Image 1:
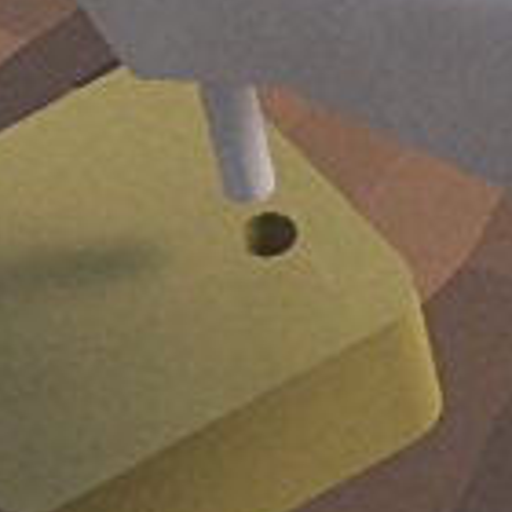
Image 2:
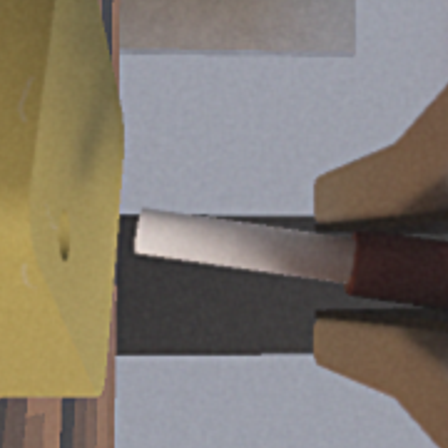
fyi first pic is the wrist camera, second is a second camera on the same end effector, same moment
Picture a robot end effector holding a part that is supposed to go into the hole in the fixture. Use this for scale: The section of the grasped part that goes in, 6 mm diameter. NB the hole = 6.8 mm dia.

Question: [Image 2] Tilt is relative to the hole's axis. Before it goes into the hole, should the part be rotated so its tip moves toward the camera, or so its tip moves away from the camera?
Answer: It should be rotated so its tip moves away from the camera.

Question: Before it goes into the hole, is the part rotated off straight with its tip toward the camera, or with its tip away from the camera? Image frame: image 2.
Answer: It's rotated with its tip toward the camera.

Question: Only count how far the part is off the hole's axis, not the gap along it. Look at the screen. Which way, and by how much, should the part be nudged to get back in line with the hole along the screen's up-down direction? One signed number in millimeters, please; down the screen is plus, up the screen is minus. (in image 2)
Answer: +0.8 mm

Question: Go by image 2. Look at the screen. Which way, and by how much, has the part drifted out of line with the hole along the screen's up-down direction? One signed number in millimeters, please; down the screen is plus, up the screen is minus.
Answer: -0.8 mm

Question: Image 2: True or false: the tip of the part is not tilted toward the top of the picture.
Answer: False

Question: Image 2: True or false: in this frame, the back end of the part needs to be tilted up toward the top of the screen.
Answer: True

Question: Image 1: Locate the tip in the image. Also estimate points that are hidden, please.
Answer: (248, 186)

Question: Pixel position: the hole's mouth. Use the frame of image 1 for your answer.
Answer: (268, 234)

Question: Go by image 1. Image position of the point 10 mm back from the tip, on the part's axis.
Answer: (232, 117)

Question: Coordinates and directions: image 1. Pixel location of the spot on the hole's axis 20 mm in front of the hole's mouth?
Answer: (232, 119)

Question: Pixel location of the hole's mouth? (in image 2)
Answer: (64, 235)

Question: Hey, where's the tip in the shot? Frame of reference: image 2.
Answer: (139, 229)

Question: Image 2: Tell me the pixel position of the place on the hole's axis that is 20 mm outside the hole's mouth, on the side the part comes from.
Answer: (220, 236)

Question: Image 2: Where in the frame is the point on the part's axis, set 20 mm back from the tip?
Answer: (291, 252)

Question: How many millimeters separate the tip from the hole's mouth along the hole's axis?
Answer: 9.6 mm

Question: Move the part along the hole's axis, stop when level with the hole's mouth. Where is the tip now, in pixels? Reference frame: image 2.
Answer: (64, 229)

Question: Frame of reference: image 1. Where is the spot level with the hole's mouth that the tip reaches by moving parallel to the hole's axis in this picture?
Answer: (264, 239)
